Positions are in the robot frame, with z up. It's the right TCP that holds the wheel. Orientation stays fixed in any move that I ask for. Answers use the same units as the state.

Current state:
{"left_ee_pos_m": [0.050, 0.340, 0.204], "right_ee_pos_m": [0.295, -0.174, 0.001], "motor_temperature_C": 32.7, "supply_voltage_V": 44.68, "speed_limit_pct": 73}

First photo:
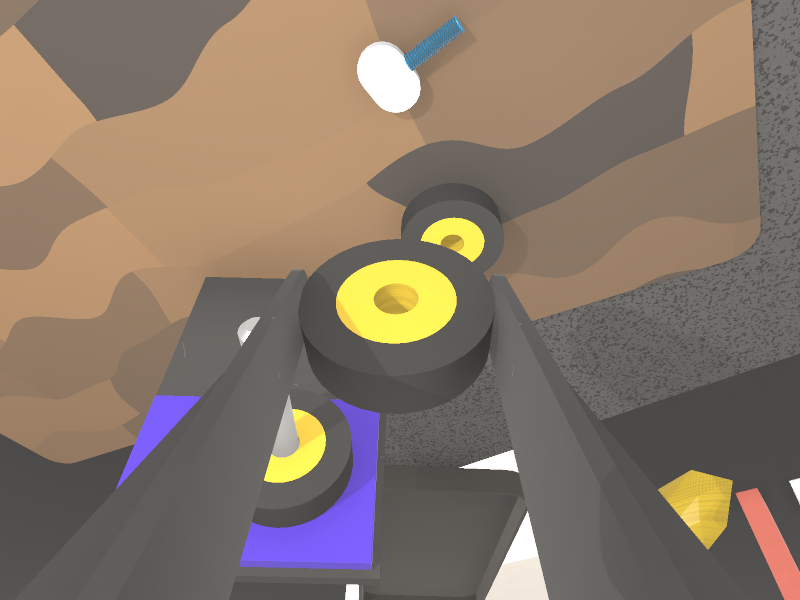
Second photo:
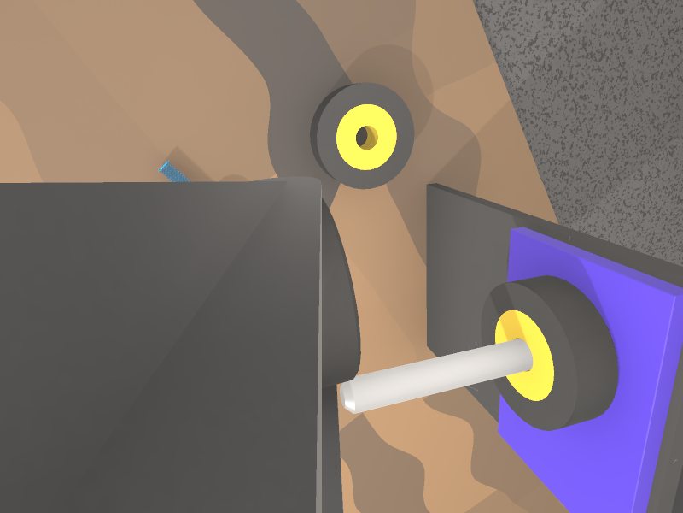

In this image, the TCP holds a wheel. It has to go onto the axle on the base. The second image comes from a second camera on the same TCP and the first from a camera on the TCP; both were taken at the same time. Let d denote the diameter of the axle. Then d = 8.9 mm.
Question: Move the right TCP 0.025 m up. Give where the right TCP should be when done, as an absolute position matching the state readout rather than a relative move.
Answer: [0.295, -0.174, 0.026]
